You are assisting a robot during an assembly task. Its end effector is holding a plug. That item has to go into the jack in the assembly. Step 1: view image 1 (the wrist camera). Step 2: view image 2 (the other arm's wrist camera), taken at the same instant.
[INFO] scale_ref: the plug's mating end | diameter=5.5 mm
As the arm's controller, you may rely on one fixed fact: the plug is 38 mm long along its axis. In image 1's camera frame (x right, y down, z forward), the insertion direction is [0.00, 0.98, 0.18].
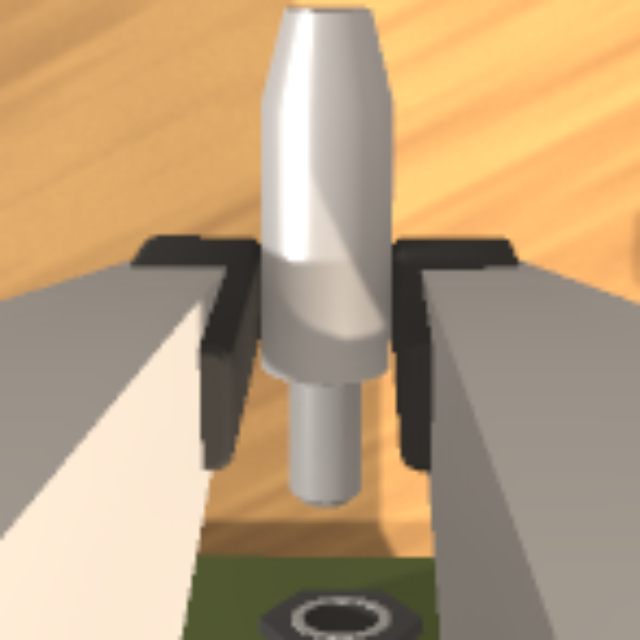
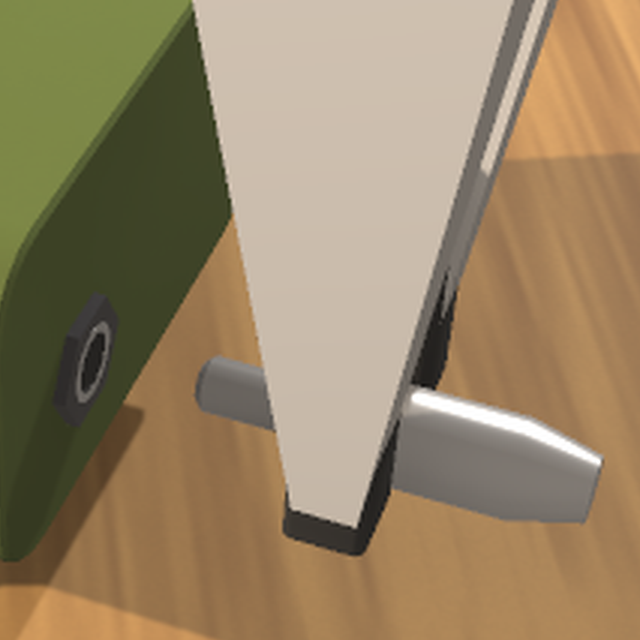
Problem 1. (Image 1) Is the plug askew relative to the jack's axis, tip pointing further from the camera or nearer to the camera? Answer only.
further
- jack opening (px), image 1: (341, 618)
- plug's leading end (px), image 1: (325, 498)
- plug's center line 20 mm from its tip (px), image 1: (326, 250)
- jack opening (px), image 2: (92, 362)
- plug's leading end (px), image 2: (201, 381)
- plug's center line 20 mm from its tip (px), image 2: (403, 437)
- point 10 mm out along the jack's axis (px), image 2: (190, 390)
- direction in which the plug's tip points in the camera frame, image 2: [-0.94, -0.27, 0.22]
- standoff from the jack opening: 10.7 mm
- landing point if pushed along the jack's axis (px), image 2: (97, 351)
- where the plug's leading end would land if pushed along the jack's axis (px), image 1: (326, 620)

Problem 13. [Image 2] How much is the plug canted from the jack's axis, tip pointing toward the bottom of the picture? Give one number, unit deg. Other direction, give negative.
1

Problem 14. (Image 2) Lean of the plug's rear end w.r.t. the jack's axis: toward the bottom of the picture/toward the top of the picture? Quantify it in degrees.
up, 1 degree
